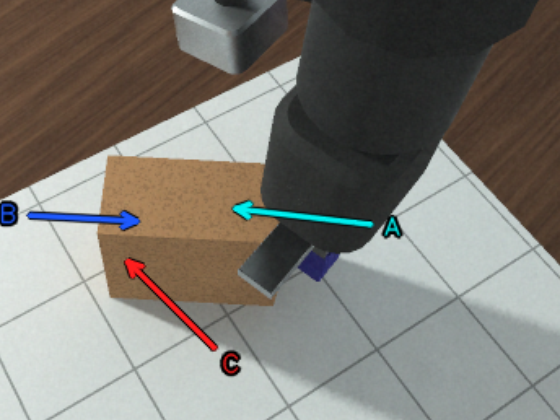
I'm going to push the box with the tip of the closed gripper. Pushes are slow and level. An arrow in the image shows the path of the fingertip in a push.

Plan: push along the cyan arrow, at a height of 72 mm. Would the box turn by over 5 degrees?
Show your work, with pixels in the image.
The push goes from [370, 224] to [236, 208].
In the image, it goes mostly left.
The center of mass is at [194, 234]. Projected to the push's height, it's at [196, 204].
The push's line passes through the center of mass.
Pushing left, through the center of mass, slides it with almost no turn.
Answer: No.
